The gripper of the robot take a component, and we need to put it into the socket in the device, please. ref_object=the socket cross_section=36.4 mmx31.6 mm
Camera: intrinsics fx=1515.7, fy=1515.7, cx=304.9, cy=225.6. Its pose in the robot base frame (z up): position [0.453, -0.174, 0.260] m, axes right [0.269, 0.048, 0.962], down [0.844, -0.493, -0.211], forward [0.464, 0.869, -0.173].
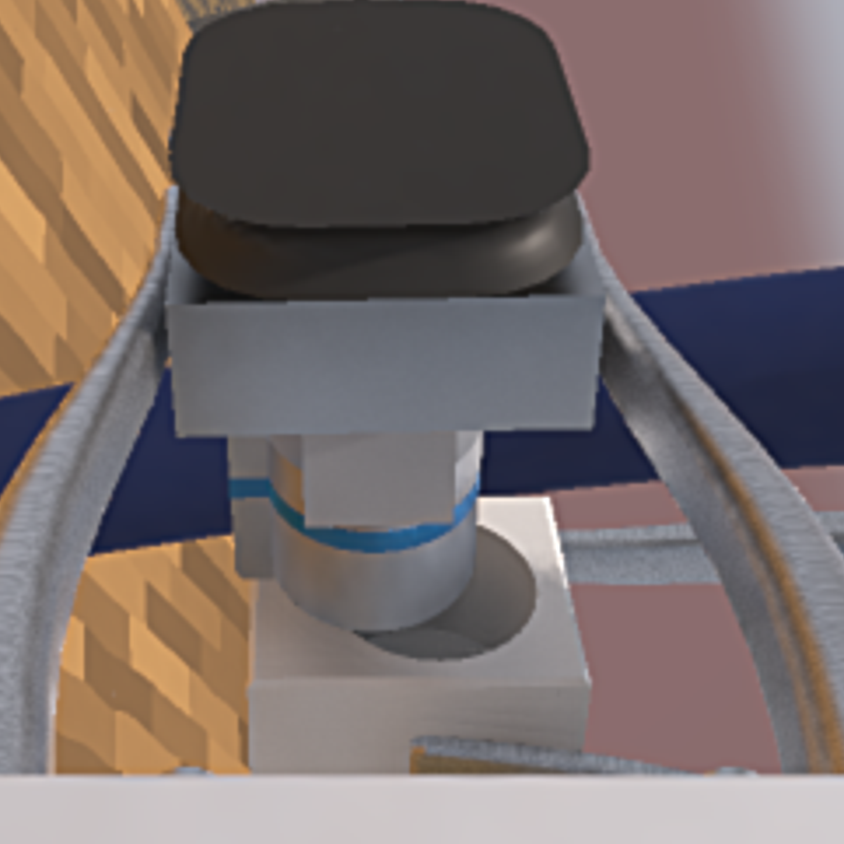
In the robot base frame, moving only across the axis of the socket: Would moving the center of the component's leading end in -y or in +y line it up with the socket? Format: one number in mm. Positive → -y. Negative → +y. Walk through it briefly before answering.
Move right ≈ 9.0 mm, along [0.27, -0.04, 0.96]
Move away from the camera ≈ 1.6 mm, along [0.01, 1.00, 0.04]
y: 9.0 × -0.04 + 1.6 × 1.0 = 1.2 mm
=> -1.2
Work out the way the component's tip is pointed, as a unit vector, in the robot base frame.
[0.97, 0.05, -0.25]
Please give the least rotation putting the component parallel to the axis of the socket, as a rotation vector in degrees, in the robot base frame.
[-1, 1, -3]
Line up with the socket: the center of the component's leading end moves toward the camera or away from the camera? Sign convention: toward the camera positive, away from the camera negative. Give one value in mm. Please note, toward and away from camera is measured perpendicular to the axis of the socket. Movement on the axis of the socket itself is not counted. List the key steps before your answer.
Tip at [372, 558], socket at [431, 583]
Gap along the axis ≈ 5.7 mm
Pushed straight in, it lands at [371, 587]
Its miss has a component of 7.6 px toward the camera
Scale that way ≈ 4.64 px/mm
Offset = 7.6 / 4.64 = 1.6 mm
=> -1.6
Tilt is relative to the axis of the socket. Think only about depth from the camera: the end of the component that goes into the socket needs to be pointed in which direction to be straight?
Toward the camera
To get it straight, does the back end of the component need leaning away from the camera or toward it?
Away from the camera
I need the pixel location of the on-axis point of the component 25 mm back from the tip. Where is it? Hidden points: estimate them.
[372, 427]
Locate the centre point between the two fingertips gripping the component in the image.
[370, 212]
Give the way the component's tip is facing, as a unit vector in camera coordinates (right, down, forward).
[0.02, 0.85, 0.53]
